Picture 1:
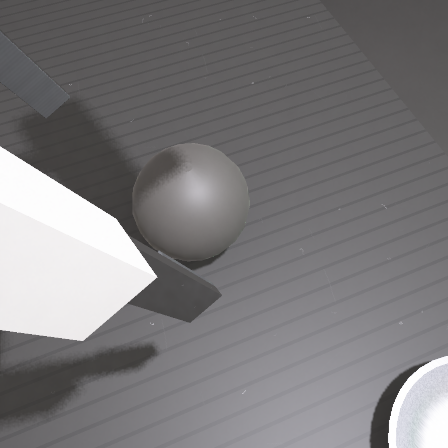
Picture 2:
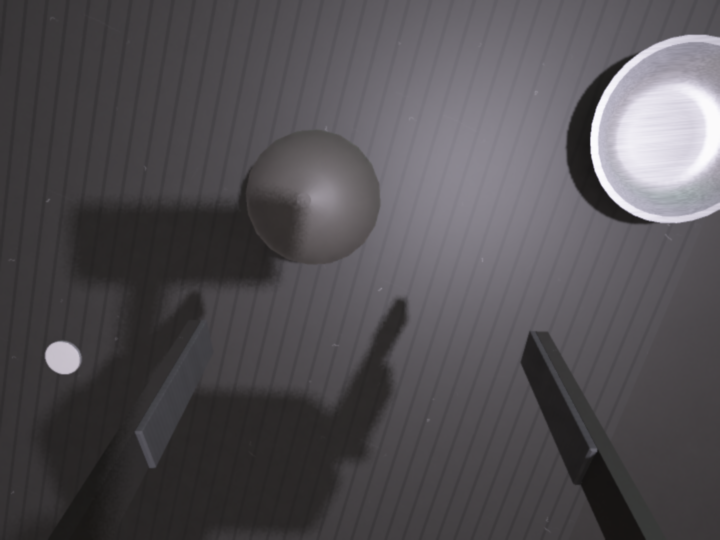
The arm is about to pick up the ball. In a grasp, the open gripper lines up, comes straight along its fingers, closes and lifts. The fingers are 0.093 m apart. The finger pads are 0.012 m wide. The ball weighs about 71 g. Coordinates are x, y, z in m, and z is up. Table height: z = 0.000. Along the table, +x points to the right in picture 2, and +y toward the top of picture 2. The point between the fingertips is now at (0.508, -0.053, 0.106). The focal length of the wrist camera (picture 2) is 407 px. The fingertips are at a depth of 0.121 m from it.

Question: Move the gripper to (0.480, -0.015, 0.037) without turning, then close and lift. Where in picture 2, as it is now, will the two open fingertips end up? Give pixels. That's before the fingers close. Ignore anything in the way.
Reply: (203, 202) and (409, 207)

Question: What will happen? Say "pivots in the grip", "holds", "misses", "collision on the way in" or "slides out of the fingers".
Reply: holds

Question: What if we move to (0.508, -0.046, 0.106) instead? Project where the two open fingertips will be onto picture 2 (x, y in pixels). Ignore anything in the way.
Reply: (209, 310) and (526, 321)

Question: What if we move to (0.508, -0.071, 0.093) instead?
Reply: (229, 371) and (505, 380)

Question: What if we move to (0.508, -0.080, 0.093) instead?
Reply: (231, 394) and (503, 404)

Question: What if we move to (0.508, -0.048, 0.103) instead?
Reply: (213, 316) and (521, 326)

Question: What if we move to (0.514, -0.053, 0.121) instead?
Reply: (213, 354) and (569, 366)
